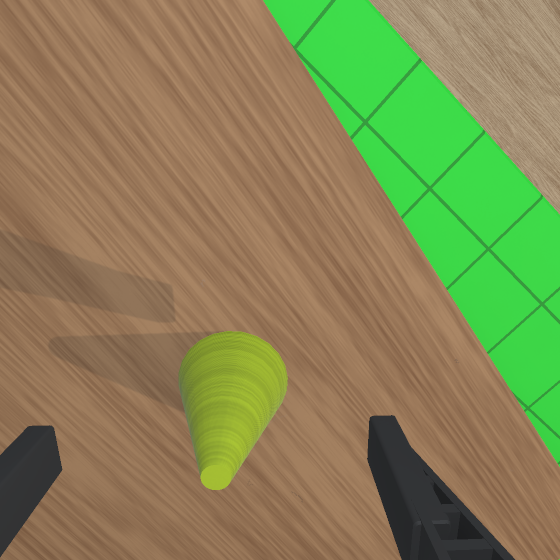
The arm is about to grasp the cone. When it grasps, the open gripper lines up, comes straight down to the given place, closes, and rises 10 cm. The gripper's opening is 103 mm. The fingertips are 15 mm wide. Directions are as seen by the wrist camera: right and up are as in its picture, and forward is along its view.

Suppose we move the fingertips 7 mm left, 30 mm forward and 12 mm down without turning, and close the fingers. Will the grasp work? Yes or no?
Yes

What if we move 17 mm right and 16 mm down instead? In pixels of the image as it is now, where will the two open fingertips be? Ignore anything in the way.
(109, 497) and (417, 487)

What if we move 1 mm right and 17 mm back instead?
(27, 474) and (384, 462)

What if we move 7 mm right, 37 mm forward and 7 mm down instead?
(125, 426) and (364, 419)

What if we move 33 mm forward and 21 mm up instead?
(105, 363) and (349, 357)

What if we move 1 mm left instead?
(56, 448) and (365, 438)
